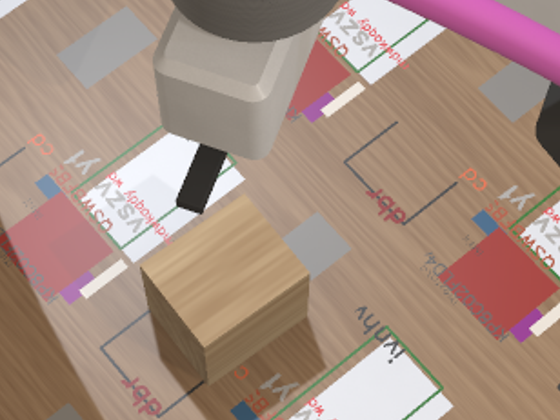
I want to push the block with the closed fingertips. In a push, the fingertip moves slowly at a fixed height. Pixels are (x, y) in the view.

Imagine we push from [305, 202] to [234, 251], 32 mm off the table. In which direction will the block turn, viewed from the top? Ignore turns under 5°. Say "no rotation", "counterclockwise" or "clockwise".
counterclockwise
